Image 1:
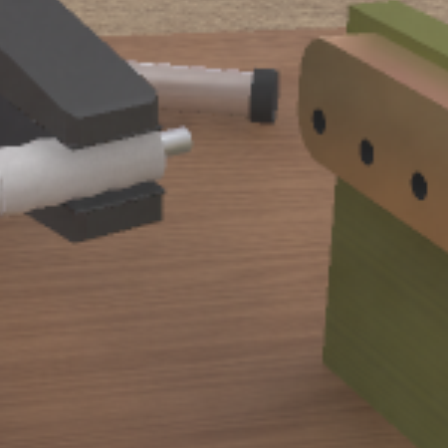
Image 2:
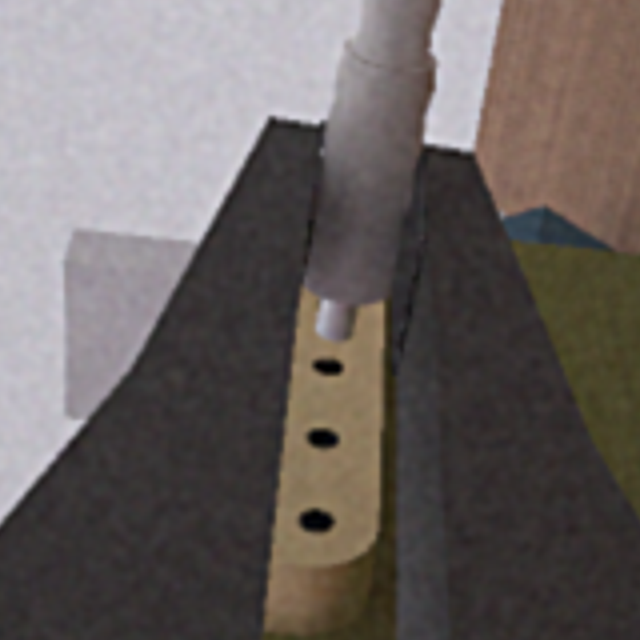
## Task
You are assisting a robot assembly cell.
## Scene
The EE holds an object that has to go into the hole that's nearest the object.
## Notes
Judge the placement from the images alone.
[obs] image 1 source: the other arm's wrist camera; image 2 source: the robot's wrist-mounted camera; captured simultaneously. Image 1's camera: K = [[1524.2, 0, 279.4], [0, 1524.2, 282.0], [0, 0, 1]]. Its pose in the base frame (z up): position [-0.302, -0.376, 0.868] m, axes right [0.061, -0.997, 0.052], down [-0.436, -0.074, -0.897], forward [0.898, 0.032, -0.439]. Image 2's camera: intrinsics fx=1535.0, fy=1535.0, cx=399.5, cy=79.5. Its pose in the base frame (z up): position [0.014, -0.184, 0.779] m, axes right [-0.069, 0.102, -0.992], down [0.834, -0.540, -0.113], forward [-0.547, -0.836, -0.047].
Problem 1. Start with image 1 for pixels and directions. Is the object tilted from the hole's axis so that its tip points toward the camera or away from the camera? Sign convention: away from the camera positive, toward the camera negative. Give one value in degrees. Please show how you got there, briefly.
Tip at (186, 139)
30 mm back along its center line: (23, 178)
If it were straight, that would be at (19, 163)
The difference has a component of 1.3 px toward the camera
At about 1.96 px/mm, that's 1.3 / 1.96 = 0.7 mm
Its rear end leans asin(0.7 / 30) = 1° that way, so its tip points away from the camera
Answer: 1
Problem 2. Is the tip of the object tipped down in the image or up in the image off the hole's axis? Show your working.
Tip at (186, 139)
30 mm back along its center line: (23, 178)
If it were straight, that would be at (19, 163)
The difference has a component of 15.1 px down in the image
At about 6.21 px/mm, that's 15.1 / 6.21 = 2.4 mm
Its rear end leans asin(2.4 / 30) = 5° that way, so its tip points up in the image
Answer: Up
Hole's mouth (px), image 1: (319, 121)
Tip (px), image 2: (334, 331)
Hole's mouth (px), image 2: (316, 521)
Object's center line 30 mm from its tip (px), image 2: (381, 98)
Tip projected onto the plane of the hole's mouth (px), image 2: (311, 514)
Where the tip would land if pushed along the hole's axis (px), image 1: (322, 120)
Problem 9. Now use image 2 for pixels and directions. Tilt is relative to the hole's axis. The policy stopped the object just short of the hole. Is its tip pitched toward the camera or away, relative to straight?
Its tip is pitched toward the camera.
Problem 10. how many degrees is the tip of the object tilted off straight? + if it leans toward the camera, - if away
+3°
